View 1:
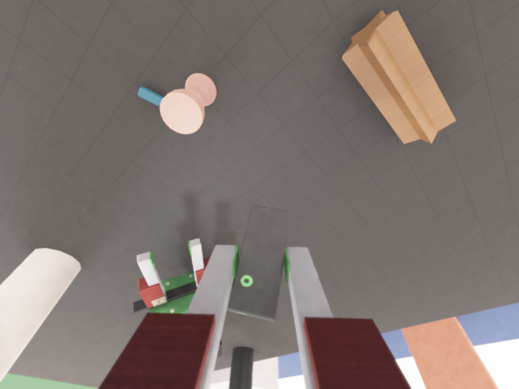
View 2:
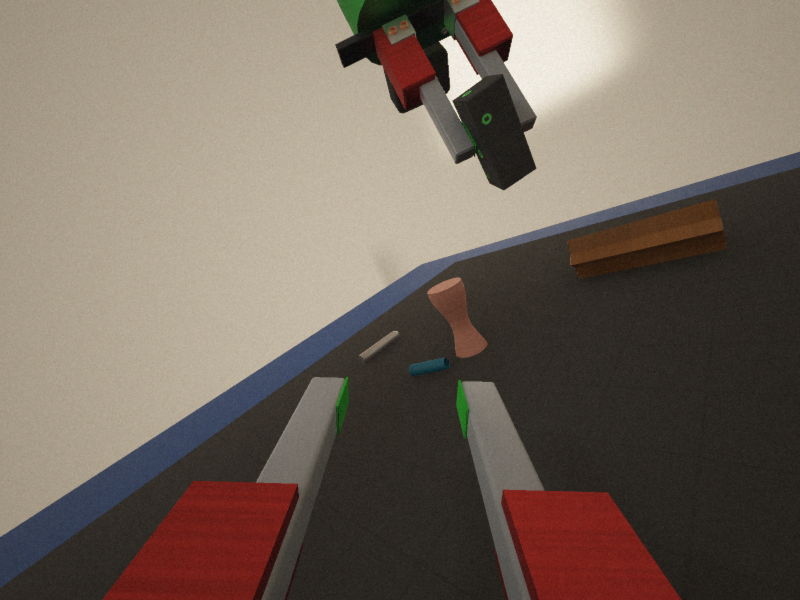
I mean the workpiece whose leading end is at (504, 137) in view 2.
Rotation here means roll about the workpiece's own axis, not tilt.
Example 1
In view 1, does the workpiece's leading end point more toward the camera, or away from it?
away
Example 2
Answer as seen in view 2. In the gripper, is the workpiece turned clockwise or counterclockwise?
counterclockwise
